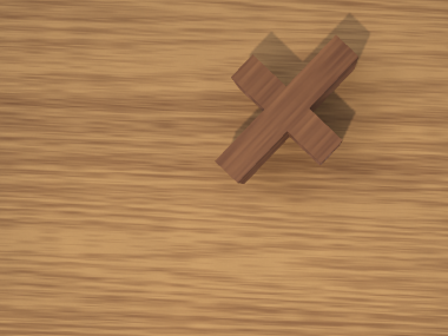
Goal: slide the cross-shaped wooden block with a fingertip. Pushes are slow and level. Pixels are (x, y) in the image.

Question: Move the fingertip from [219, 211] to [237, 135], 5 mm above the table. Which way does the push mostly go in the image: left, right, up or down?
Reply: up

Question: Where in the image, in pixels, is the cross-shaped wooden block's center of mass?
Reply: [288, 112]

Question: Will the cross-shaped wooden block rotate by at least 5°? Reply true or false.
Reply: true
